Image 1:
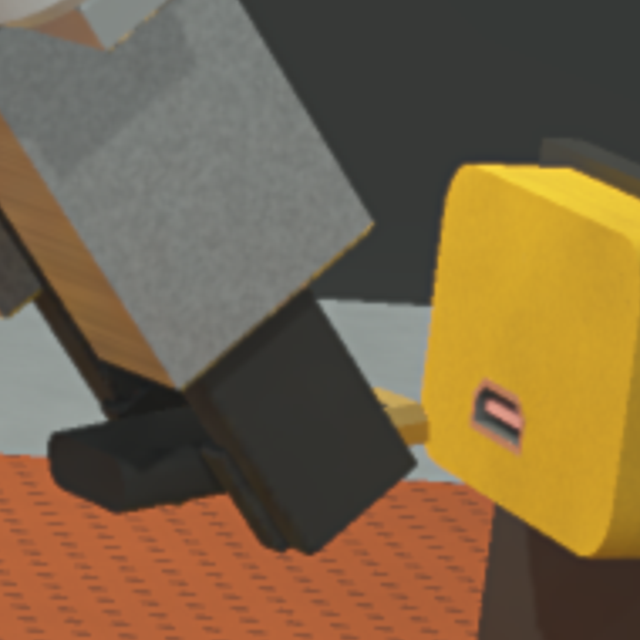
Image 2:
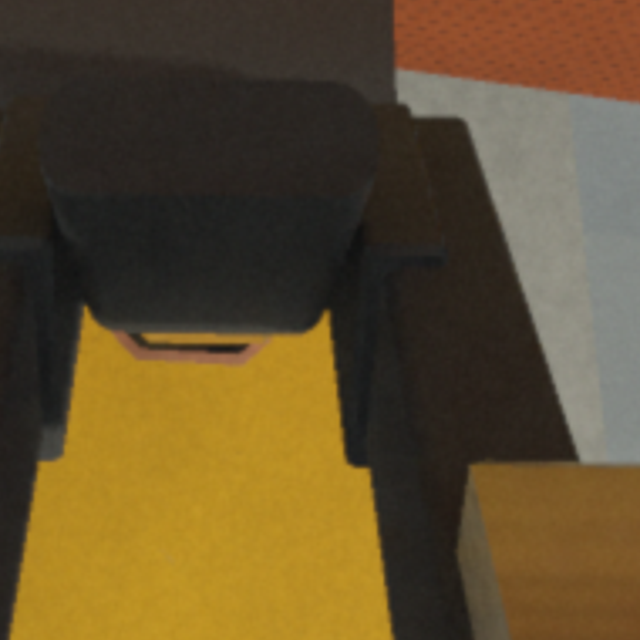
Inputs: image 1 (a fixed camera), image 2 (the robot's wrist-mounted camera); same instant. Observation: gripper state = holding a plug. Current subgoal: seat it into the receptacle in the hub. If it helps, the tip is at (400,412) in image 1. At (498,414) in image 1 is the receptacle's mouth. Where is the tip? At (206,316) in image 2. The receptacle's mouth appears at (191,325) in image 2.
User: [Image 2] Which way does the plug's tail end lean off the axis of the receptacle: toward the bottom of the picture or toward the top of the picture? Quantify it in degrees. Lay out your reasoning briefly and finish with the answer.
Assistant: Tip at (206,316)
30 mm back along its center line: (207,206)
If it were straight, that would be at (285,288)
The difference has a component of 82.2 px toward the top of the picture
At about 16.13 px/mm, that's 82.2 / 16.13 = 5.1 mm
Its tail end leans asin(5.1 / 30) = 10° that way, so its tip points toward the bottom of the picture
So: 10° up
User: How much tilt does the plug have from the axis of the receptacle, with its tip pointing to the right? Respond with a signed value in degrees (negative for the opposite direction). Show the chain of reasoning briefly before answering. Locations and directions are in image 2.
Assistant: Tip at (206,316)
30 mm back along its center line: (207,206)
If it were straight, that would be at (285,288)
The difference has a component of 73.9 px to the left
At about 14.97 px/mm, that's 73.9 / 14.97 = 4.9 mm
Its tail end leans asin(4.9 / 30) = 9° that way, so its tip points to the right
So: 9
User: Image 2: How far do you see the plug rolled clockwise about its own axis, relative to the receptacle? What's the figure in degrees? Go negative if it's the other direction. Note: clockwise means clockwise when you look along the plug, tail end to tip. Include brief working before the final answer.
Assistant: Across its tip, its midline runs from (127,315) to (284,318)
Matched to the receptacle, that would run from (127,314) to (284,319)
So it's rolled about 1° anticlockwise
So: -1
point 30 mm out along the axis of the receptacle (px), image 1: (264,406)
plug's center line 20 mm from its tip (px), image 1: (253,440)
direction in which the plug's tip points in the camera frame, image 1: [0.92, -0.19, 0.35]
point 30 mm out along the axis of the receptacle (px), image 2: (254,303)
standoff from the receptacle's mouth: 13.0 mm
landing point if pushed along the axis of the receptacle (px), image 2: (183,324)
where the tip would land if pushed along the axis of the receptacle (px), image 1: (500,415)
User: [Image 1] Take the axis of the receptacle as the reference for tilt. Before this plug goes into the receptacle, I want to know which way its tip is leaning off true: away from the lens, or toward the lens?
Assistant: Away from the lens
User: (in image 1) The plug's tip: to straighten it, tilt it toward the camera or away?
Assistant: Toward, by 8°.
